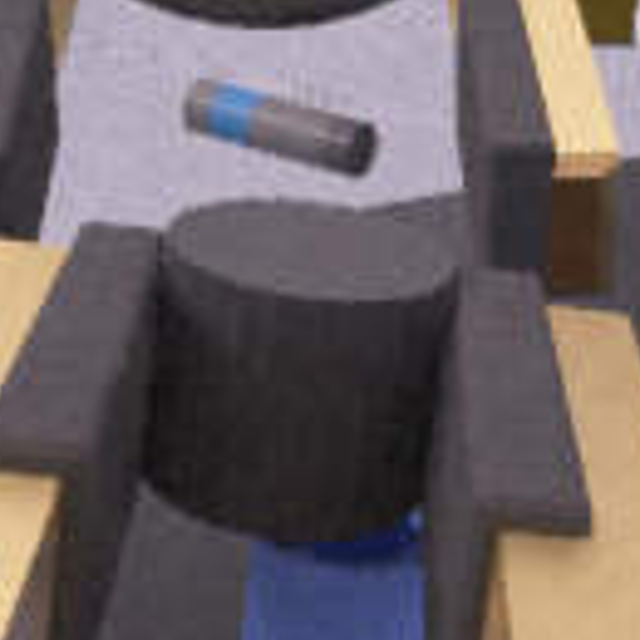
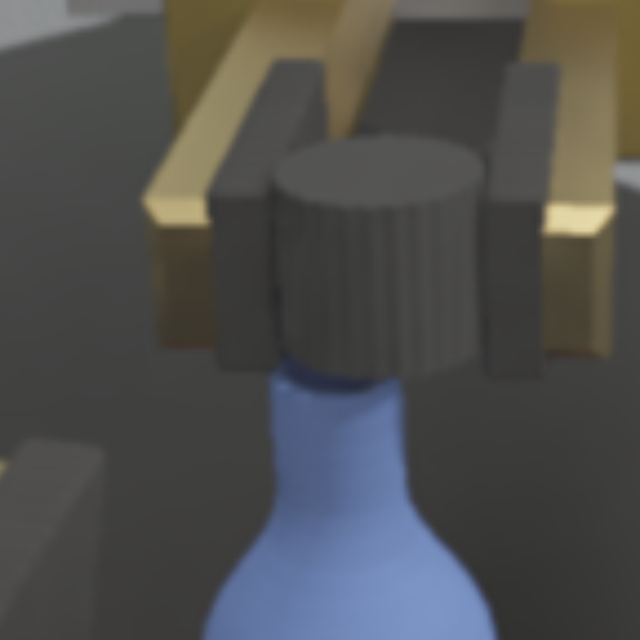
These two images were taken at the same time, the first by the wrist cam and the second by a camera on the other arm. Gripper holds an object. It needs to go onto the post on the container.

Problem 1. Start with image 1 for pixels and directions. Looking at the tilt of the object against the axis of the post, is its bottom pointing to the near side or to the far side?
far side
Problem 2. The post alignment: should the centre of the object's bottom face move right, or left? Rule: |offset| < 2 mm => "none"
right
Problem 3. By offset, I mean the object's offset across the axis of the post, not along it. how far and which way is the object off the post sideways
4.4 mm left
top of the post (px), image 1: (347, 528)
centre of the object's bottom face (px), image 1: (281, 474)
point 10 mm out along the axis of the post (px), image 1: (367, 374)
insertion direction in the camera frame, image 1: [-0.13, 0.96, 0.25]
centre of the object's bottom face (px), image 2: (385, 335)
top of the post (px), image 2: (335, 366)
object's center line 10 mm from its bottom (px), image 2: (380, 223)
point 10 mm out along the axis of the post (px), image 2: (329, 258)
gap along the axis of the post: 3.0 mm
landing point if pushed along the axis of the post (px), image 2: (386, 367)
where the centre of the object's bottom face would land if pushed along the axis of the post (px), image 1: (275, 520)
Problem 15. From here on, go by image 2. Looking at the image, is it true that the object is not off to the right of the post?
No
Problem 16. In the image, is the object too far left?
No
